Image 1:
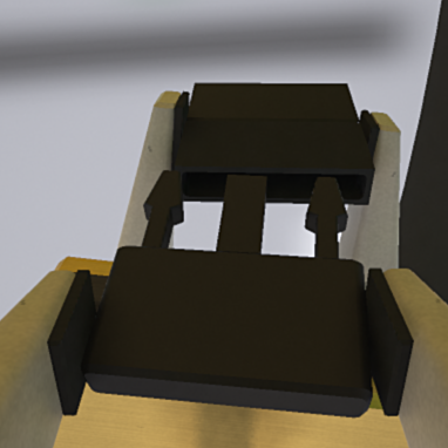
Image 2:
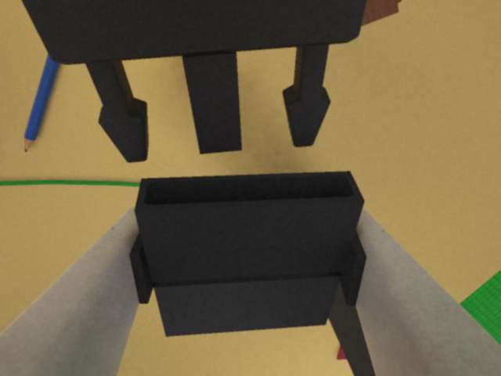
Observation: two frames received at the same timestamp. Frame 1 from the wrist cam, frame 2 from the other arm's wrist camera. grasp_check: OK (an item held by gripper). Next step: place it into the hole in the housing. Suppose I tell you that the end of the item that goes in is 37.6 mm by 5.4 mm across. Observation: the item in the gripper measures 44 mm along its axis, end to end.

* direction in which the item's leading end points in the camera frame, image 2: [0.02, 0.62, 0.78]
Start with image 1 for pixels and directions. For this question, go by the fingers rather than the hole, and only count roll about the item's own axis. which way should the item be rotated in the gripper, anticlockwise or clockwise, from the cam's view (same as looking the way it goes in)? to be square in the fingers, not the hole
clockwise
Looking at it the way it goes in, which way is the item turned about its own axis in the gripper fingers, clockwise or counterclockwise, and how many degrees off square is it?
2° counterclockwise
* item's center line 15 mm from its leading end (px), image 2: (211,72)
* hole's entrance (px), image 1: (272,185)
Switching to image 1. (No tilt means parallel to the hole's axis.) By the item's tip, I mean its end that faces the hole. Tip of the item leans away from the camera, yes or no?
No
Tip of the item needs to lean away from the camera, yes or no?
Yes
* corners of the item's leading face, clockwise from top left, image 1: (161,170), (336,177), (333,197), (164,189)
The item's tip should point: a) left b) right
a
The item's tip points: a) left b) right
b
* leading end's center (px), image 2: (220,143)
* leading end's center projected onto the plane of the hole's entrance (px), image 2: (221,174)
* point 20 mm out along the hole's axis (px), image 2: (254,89)
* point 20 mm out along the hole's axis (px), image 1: (274,245)
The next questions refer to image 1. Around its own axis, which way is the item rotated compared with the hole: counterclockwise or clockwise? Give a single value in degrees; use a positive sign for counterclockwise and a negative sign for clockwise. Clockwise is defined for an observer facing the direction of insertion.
+1
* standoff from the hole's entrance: 7 mm
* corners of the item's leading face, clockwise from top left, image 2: (128,142), (308,126), (314,145), (125,163)
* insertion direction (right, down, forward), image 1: [0.07, -0.60, 0.79]
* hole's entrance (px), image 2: (250,189)
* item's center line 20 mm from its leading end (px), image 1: (237,263)
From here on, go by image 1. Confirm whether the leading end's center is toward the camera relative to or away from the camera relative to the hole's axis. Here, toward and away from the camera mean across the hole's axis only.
toward
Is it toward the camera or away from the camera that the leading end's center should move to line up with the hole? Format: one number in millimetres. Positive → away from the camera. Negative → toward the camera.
+5
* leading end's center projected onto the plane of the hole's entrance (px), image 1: (248,165)
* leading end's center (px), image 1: (247,183)
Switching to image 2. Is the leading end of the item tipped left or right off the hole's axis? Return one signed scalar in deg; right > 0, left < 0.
+3
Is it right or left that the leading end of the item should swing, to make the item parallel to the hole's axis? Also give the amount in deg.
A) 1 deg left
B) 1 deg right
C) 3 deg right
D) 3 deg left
D
